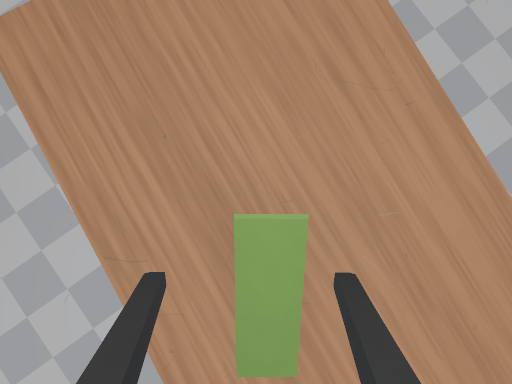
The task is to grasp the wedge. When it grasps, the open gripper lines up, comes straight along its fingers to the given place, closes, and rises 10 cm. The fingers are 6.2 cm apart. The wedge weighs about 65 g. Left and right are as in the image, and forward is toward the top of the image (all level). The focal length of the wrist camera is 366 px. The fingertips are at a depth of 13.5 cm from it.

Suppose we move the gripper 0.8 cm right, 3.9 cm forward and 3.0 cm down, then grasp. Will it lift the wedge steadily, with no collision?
No.

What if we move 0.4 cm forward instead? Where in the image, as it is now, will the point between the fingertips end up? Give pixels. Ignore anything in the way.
(250, 267)

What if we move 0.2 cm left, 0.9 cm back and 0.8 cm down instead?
(245, 298)
